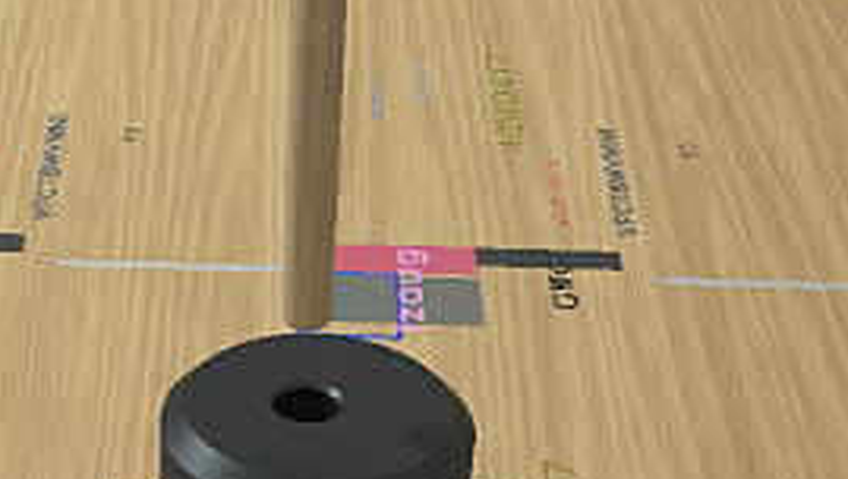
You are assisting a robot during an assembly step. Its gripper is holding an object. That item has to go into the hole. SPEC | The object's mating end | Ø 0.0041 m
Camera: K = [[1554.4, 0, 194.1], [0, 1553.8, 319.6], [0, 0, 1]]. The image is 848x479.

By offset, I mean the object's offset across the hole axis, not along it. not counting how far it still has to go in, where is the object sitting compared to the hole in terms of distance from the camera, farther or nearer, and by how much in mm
nearer, 1 mm
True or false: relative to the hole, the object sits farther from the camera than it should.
False
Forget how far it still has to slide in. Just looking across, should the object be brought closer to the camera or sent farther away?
farther away
